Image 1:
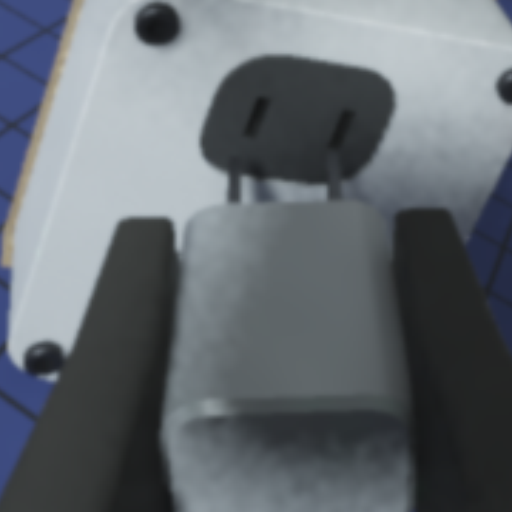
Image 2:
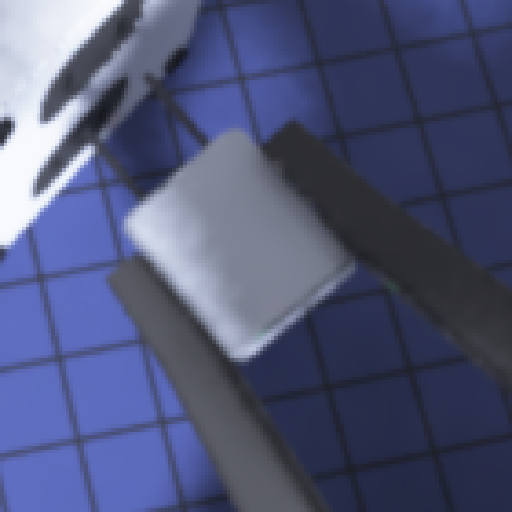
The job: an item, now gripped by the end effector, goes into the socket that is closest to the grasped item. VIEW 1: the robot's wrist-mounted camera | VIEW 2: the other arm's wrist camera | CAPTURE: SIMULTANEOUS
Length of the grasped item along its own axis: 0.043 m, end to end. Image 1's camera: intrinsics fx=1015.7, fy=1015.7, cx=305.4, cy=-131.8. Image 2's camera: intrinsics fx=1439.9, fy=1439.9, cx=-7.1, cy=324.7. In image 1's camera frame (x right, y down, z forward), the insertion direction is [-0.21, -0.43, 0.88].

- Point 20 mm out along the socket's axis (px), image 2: (193, 133)
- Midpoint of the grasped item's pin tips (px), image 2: (117, 104)
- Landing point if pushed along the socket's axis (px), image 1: (273, 134)
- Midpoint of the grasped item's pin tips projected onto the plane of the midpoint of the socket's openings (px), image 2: (80, 75)

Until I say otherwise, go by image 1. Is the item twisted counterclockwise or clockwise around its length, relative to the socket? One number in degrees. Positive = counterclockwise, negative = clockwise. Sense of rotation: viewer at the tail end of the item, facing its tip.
20

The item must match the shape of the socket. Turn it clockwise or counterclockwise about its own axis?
Clockwise
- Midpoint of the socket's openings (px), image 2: (94, 55)

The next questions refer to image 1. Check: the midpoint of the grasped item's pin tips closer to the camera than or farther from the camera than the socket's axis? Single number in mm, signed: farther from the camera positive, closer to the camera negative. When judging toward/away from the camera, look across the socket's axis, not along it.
0.3

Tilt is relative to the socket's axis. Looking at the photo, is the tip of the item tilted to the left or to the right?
To the right.
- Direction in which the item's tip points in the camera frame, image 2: [-0.62, -0.77, 0.19]
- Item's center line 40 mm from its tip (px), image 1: (289, 450)
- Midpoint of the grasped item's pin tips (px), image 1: (283, 172)

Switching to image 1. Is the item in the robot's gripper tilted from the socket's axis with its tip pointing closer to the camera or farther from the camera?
Farther

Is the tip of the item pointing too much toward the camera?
No
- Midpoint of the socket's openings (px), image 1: (299, 123)
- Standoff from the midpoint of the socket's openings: 7.6 mm

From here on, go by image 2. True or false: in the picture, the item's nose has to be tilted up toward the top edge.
False

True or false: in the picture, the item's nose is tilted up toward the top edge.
True
